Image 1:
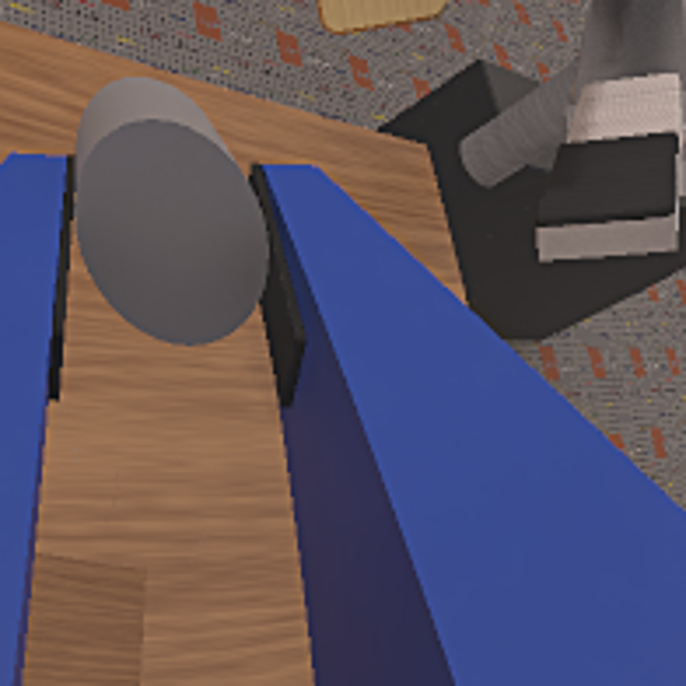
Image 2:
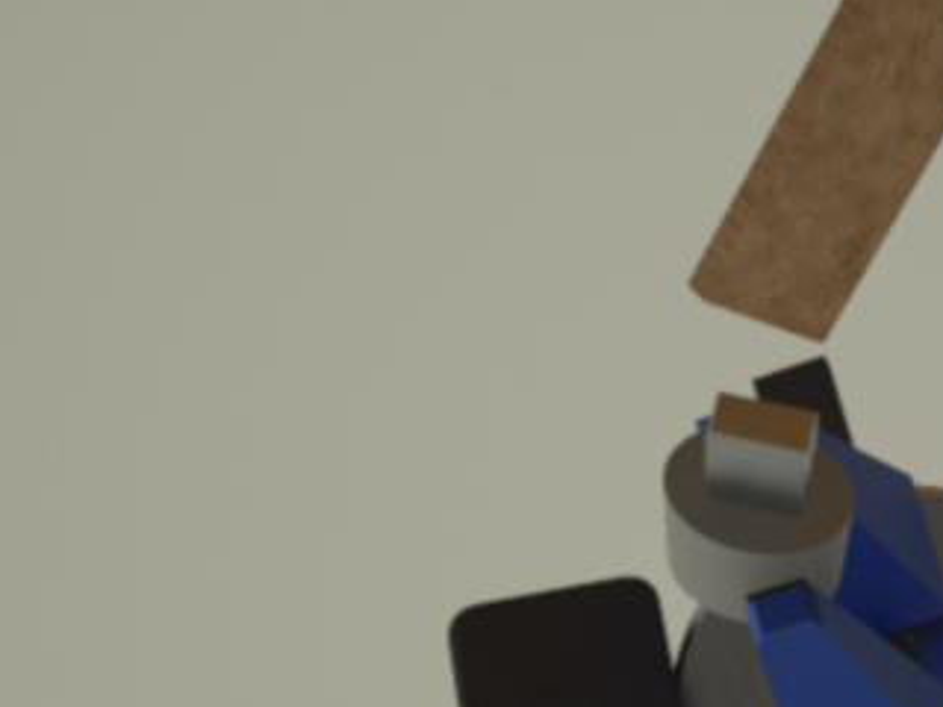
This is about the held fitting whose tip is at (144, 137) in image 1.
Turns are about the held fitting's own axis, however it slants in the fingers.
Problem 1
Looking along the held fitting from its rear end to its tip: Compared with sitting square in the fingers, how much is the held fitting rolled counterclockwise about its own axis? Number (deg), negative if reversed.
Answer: 28

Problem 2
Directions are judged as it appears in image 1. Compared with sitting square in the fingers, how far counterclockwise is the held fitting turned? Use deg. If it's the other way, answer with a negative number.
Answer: 28
